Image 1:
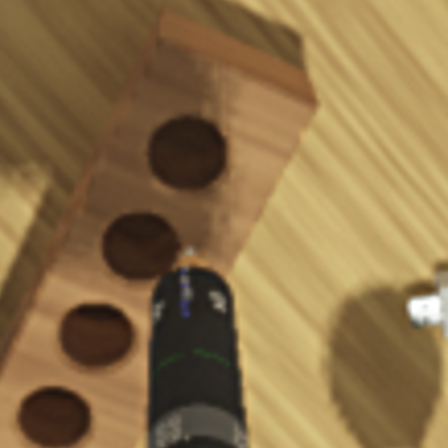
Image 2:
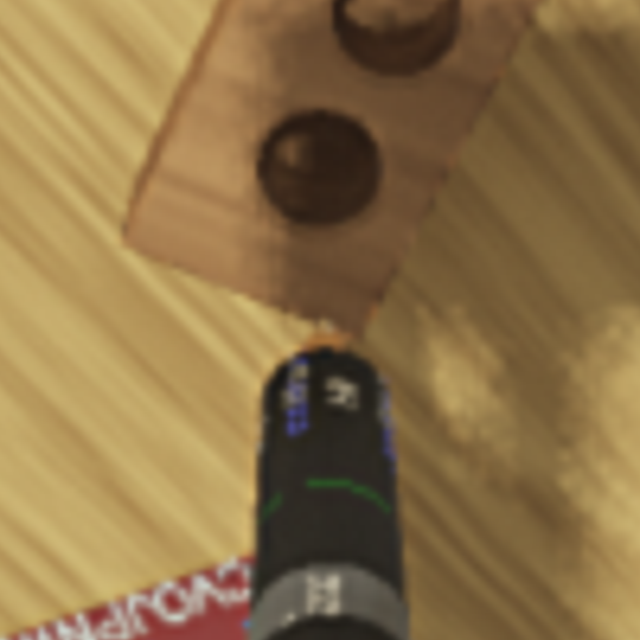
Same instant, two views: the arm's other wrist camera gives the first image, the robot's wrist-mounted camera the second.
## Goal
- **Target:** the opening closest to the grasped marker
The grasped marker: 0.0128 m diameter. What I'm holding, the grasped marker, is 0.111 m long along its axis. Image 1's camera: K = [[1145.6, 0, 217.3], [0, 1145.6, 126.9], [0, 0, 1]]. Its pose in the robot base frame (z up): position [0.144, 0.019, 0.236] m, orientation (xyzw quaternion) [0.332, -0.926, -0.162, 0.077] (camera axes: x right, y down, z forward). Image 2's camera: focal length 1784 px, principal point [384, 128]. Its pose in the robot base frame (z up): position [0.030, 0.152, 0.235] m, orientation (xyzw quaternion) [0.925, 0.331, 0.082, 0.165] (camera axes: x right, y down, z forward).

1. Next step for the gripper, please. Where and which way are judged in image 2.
It's lined up and straight, so push it straight in.
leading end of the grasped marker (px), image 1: [190, 252]
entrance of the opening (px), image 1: [187, 156]
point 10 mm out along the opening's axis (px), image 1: [188, 176]
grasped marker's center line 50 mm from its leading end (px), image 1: [197, 435]
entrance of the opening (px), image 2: [320, 173]
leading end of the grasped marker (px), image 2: [323, 326]
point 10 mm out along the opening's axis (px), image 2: [320, 204]
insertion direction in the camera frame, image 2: [-0.04, -0.36, 0.93]
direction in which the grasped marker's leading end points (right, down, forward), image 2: [-0.04, -0.36, 0.93]
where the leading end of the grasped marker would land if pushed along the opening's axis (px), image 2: [319, 173]
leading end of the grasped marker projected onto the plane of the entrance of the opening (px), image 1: [187, 156]
